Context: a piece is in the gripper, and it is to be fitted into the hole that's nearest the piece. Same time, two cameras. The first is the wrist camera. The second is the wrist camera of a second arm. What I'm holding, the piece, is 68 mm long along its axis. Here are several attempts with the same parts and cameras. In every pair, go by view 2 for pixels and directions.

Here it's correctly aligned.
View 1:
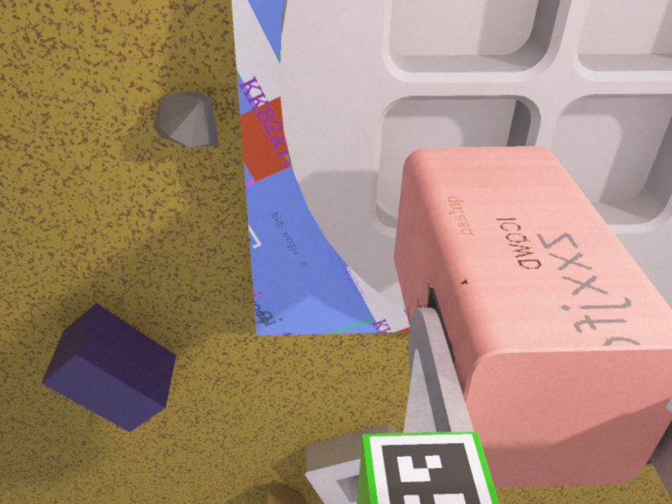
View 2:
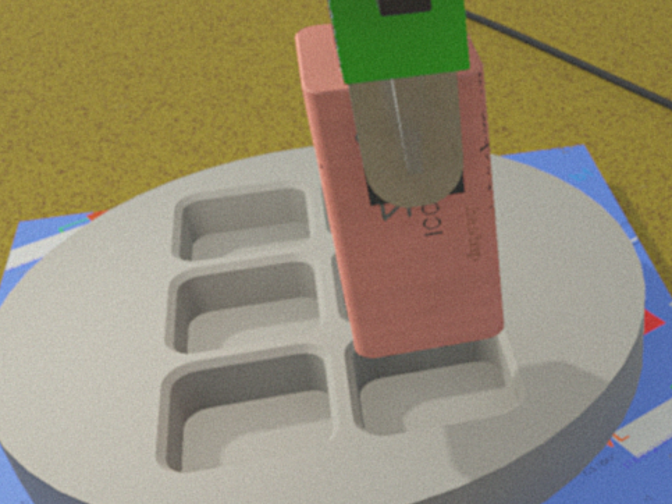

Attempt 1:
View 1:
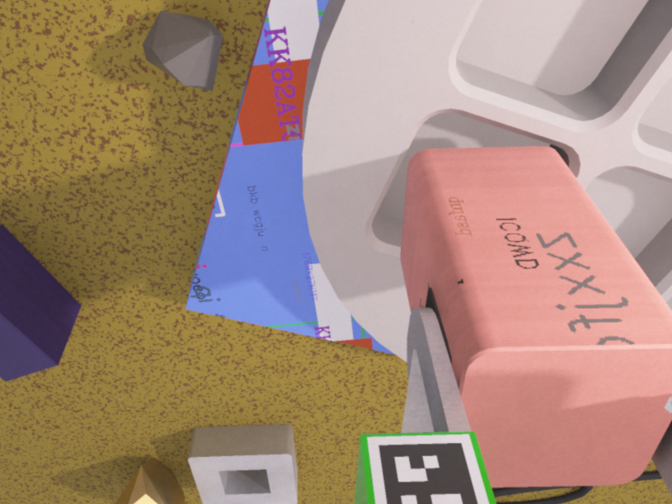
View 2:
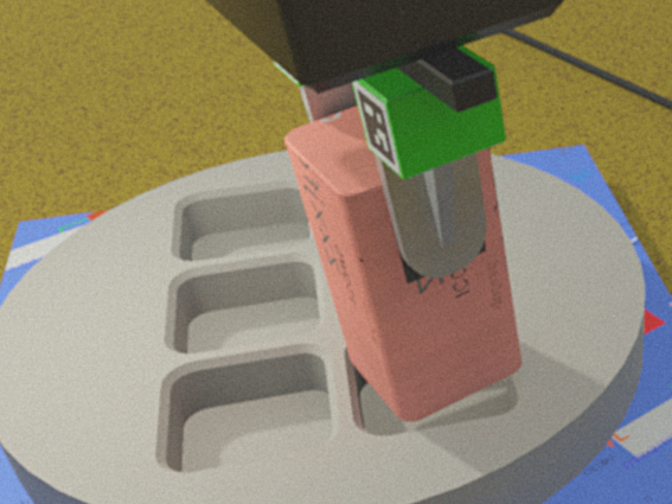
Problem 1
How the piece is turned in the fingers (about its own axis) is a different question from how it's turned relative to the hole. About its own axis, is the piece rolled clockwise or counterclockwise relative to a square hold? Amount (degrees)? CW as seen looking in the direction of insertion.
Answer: 1.5° counterclockwise
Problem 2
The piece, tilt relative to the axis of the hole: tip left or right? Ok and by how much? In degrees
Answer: 3.6° right
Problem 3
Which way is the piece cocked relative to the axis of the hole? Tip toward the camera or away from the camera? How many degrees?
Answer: 2.0° away
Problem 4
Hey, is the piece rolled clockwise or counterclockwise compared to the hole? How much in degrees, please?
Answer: 19.8° counterclockwise
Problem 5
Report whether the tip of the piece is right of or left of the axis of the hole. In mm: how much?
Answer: 1 mm right
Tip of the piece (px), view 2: [435, 360]

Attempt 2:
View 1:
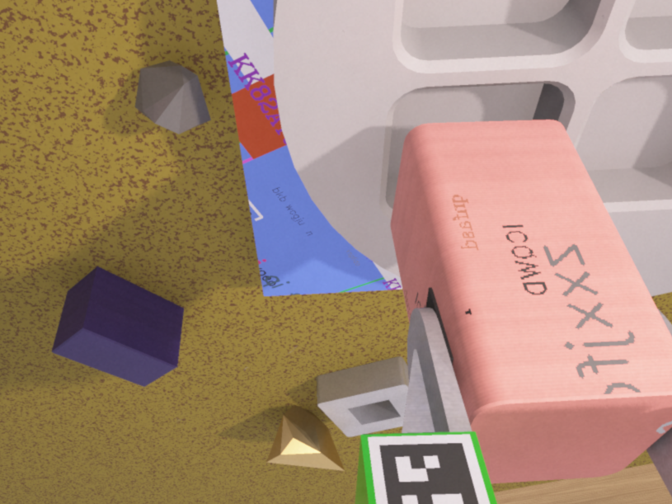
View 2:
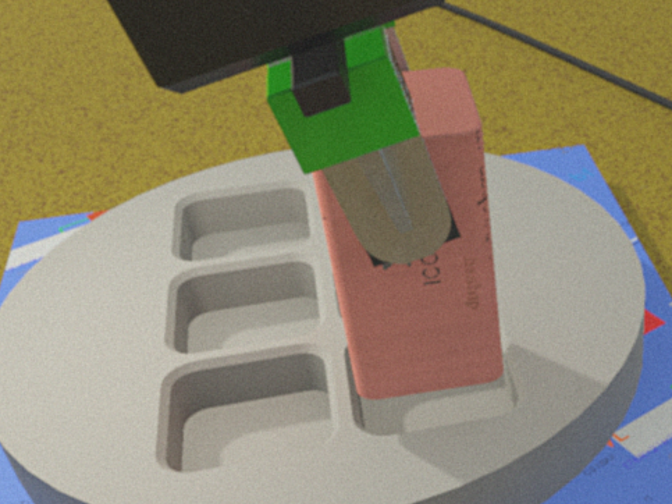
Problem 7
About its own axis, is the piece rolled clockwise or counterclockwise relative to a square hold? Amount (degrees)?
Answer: 0.1° clockwise
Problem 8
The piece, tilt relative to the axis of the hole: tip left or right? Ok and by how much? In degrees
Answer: 0.1° right
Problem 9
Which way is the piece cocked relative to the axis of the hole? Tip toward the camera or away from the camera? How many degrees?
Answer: 1.2° toward
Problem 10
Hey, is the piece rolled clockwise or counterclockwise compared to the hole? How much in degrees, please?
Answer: 2.4° clockwise
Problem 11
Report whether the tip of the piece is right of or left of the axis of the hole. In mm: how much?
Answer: 1 mm left
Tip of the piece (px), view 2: [426, 349]
